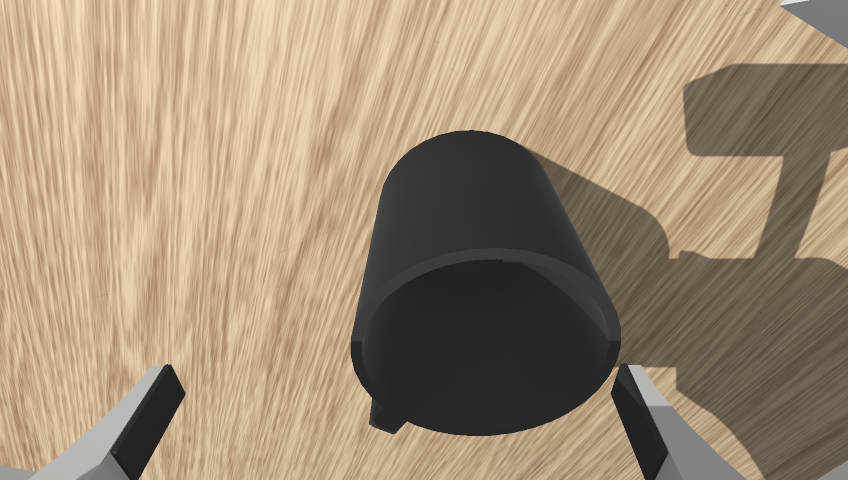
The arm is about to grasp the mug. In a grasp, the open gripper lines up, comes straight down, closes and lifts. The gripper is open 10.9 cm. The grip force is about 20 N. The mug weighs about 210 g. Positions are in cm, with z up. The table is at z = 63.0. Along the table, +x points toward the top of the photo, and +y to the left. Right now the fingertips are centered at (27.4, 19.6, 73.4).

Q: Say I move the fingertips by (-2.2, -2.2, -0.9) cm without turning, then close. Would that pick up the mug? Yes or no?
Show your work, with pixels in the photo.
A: Open fingertips: (290, 402) and (661, 402)
Their height above the table: 9.5 cm
Way in: clear.
Between the pads: nothing. They close 0.9 cm short of it.
Answer: No

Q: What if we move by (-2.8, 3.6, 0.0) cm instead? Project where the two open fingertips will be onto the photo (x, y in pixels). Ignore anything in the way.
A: (85, 440) and (464, 441)

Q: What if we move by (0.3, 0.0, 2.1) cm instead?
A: (128, 451) and (653, 452)

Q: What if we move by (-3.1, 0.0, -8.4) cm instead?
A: (289, 273) and (532, 271)

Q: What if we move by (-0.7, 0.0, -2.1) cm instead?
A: (219, 336) and (584, 335)

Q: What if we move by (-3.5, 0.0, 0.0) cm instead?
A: (215, 457) and (585, 458)

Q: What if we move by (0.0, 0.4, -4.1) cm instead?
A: (226, 277) and (558, 274)

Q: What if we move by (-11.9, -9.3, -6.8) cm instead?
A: (485, 425) and (694, 426)
